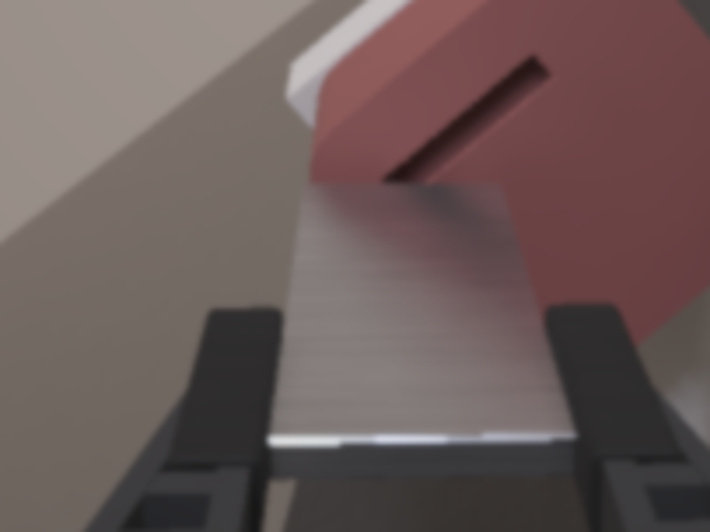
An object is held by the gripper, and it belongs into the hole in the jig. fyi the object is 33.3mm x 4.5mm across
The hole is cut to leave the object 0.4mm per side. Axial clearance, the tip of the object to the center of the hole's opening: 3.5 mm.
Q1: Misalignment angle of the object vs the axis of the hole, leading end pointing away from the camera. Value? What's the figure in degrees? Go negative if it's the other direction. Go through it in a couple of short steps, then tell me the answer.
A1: If it were straight, the object would be seen about 24° from end-on
It's seen about 22° from end-on
Its tail end leans 24 - 22 = 2° closer to the camera, so its leading end points farther from the camera
So: 2

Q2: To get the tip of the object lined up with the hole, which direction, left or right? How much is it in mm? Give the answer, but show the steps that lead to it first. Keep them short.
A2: Leading end at (402, 196), hole at (467, 129)
Gap along the axis ≈ 3.5 mm
Pushed straight in, it lands at (401, 187)
Its miss has a component of 74.4 px left
Scale that way ≈ 5.8 px/mm
Offset = 74.4 / 5.8 = 12.8 mm
So: 12.8 mm right

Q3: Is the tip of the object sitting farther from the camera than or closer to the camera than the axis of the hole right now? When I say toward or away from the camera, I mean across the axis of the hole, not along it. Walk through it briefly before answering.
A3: Leading end at (402, 196), hole at (467, 129)
Gap along the axis ≈ 3.5 mm
Pushed straight in, it lands at (401, 187)
Its miss has a component of 46.0 px farther from the camera
Scale that way ≈ 5.61 px/mm
Offset = 46.0 / 5.61 = 8.2 mm
So: Farther

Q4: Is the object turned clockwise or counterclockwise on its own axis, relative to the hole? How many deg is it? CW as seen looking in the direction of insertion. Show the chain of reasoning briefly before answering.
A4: Across its leading end, its midline runs from (304, 197) to (500, 195)
Matched to the hole, that would run from (327, 259) to (477, 133)
So it's rolled about 41° clockwise
So: 41° clockwise

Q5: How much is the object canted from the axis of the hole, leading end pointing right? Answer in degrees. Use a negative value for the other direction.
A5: 0

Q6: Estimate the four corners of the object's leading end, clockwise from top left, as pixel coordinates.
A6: (304, 183), (500, 182), (499, 208), (303, 210)

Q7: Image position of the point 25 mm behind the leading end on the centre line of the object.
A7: (407, 262)
